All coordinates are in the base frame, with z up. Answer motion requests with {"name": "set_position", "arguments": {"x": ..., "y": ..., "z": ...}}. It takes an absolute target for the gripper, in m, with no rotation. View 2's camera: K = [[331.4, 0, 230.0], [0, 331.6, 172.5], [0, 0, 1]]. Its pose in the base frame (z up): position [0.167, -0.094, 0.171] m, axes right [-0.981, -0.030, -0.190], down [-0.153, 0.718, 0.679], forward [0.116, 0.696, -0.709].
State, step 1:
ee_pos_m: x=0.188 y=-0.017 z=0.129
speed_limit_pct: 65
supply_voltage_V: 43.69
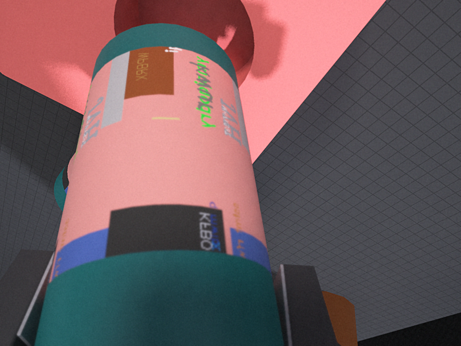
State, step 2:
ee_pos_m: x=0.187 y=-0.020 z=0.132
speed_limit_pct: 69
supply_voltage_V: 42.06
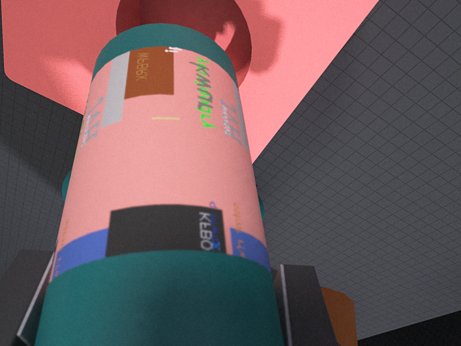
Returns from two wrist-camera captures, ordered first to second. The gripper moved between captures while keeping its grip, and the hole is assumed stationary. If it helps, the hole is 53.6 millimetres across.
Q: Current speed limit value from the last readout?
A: 69%
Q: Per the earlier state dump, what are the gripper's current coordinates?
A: x=0.187 y=-0.020 z=0.132
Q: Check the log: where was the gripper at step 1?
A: x=0.188 y=-0.017 z=0.129
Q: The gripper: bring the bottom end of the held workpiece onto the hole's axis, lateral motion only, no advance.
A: {"name": "set_position", "arguments": {"x": 0.186, "y": -0.027, "z": 0.132}}
